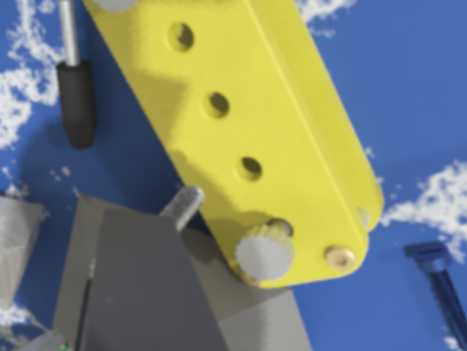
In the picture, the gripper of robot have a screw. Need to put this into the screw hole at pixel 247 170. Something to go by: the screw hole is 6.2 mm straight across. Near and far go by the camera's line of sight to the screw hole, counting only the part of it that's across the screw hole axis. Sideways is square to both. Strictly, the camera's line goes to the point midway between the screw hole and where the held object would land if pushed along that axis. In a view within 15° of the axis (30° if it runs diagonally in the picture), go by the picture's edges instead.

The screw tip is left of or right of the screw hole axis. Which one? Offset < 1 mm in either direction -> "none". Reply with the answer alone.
Left
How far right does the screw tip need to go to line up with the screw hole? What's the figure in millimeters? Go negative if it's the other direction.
+5.7
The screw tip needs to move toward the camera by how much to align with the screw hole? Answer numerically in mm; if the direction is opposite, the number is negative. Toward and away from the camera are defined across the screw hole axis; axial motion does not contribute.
-1.8
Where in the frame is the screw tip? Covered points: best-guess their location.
[193, 195]
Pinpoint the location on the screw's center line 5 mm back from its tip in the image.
[182, 208]
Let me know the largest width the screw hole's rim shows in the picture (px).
28 px
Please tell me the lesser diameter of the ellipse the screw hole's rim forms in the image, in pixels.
23 px
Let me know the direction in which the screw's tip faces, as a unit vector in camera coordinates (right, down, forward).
[0.52, -0.55, 0.65]
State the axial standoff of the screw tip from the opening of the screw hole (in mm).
21.0 mm
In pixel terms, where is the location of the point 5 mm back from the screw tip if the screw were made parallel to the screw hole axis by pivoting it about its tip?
[182, 207]
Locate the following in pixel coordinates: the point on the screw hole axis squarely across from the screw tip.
[211, 218]
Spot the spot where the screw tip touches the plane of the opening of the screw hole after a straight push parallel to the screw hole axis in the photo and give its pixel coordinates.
[231, 149]
